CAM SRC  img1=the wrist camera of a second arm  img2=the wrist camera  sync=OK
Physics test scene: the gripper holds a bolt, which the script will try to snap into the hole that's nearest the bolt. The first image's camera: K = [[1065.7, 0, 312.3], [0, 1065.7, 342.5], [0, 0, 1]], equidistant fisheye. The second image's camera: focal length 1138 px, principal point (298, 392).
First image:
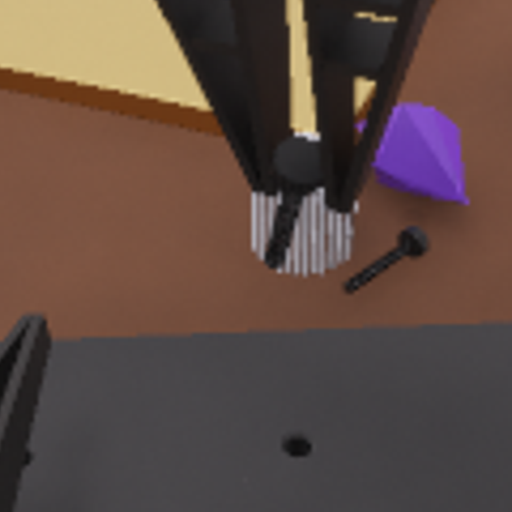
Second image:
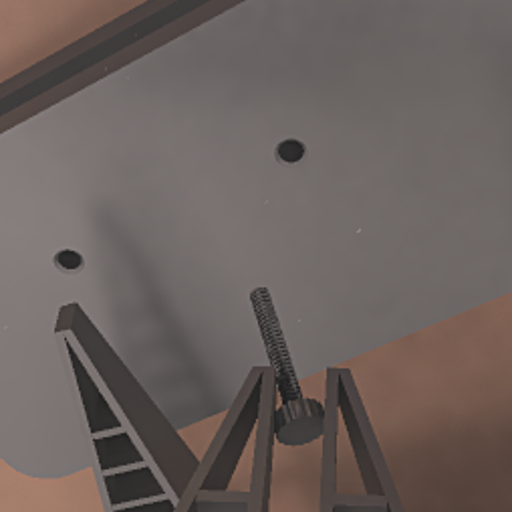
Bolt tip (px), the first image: (274, 260)
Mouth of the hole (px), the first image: (297, 444)
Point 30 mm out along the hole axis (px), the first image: (304, 311)
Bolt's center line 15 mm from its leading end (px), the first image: (291, 200)
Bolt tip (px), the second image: (259, 293)
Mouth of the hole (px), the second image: (291, 153)
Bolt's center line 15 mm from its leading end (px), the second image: (285, 376)
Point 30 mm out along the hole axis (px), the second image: (292, 260)
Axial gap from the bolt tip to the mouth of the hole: 37.7 mm
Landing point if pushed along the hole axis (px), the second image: (262, 154)
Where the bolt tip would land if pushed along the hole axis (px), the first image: (270, 434)
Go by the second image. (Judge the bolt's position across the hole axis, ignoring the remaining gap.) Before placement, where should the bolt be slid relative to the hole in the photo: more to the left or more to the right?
It should be slid more to the right.
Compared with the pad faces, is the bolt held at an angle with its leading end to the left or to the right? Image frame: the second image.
Left
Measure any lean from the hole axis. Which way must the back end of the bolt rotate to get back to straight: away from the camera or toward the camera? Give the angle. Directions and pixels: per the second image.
Toward the camera, 13.4°
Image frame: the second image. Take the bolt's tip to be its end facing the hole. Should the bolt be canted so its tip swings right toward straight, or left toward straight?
Right
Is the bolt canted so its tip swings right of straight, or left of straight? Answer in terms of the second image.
Left
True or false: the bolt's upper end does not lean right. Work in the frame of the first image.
false
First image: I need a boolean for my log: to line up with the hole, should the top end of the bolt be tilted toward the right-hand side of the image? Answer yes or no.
no
